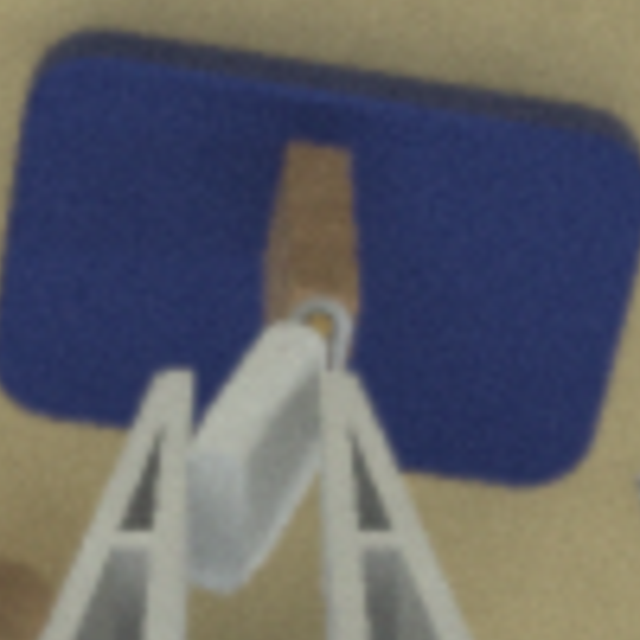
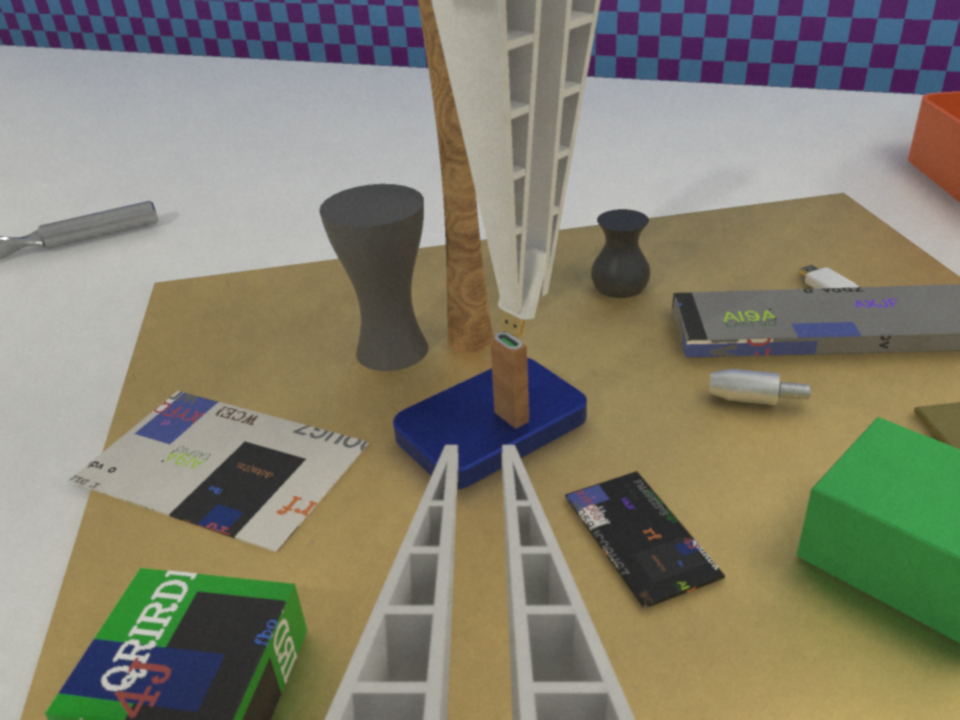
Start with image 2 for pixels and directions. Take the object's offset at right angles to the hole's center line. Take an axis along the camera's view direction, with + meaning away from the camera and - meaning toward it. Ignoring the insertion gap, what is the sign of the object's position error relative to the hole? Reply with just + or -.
-
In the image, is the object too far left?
No
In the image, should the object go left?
Yes
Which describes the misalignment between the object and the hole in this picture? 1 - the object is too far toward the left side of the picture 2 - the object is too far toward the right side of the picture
2
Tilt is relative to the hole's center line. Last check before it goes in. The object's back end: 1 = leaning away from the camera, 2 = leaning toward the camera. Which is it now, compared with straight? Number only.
1
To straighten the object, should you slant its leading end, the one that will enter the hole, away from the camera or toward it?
away
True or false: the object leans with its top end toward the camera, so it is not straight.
False
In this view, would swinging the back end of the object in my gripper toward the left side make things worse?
No
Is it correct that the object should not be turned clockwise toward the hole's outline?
No
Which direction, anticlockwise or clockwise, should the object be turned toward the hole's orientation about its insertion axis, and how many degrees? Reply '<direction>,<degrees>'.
clockwise,9.6
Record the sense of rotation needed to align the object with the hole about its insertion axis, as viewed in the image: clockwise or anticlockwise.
clockwise
